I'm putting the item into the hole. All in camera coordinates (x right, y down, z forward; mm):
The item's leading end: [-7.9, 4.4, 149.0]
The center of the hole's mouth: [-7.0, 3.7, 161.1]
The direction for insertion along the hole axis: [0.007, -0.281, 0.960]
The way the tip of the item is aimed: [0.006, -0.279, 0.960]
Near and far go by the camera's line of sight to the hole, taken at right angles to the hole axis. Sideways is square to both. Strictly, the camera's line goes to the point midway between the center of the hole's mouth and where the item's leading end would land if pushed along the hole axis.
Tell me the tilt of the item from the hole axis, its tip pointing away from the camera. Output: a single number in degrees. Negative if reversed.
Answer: 0
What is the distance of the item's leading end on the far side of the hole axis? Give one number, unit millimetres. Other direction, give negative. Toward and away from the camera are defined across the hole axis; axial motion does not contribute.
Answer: -3
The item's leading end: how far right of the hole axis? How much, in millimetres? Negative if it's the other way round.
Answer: -1
